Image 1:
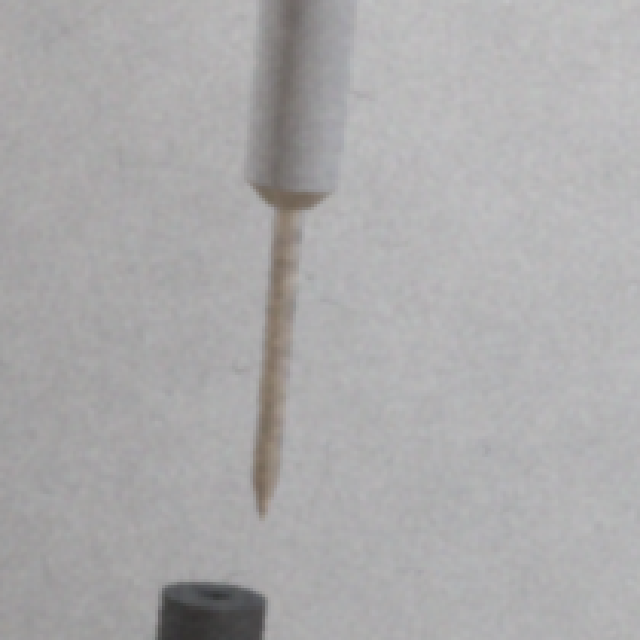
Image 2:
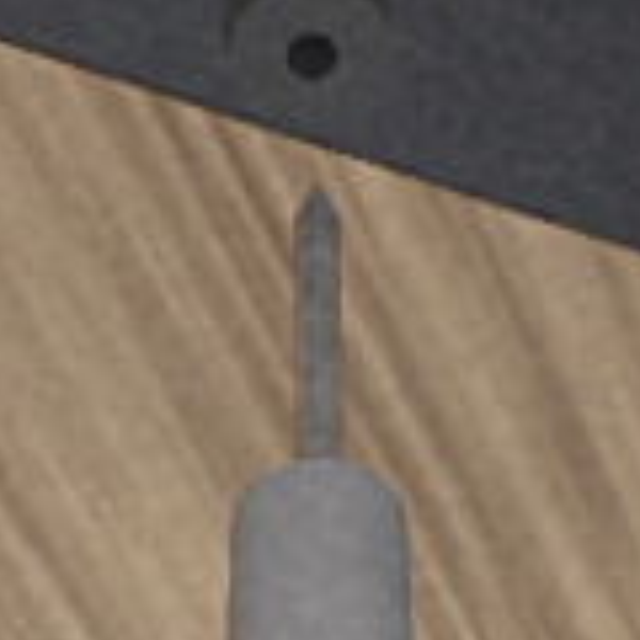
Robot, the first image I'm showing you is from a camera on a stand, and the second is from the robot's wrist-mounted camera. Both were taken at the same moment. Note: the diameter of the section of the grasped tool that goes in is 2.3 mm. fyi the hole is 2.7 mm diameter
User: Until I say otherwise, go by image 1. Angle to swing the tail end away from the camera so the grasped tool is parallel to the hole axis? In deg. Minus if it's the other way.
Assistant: +3
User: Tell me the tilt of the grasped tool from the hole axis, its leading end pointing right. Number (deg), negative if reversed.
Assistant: +1
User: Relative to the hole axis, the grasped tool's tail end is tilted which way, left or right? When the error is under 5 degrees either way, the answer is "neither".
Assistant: neither
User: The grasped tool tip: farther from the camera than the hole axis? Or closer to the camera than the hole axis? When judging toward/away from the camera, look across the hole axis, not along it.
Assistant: closer
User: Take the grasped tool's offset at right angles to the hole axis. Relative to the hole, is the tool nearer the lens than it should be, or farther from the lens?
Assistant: Nearer
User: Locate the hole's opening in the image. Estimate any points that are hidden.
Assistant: (214, 595)
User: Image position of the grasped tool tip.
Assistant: (261, 519)
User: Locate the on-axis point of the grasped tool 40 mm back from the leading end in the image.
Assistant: (304, 37)
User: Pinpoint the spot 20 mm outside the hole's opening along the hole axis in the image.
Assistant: (238, 359)
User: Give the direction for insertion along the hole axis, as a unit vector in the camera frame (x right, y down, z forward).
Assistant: [-0.15, 0.96, 0.24]
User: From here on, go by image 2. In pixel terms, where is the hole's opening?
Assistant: (311, 56)
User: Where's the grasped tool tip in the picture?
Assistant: (316, 186)
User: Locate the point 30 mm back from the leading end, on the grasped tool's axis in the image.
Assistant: (319, 553)
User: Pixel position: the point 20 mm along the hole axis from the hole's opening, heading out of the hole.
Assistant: (339, 268)
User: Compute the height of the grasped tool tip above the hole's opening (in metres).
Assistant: 0.0071 m
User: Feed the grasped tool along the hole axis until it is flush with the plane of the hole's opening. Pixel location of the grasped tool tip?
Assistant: (307, 114)
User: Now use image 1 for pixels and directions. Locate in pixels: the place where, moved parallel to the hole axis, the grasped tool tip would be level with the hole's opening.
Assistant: (253, 603)
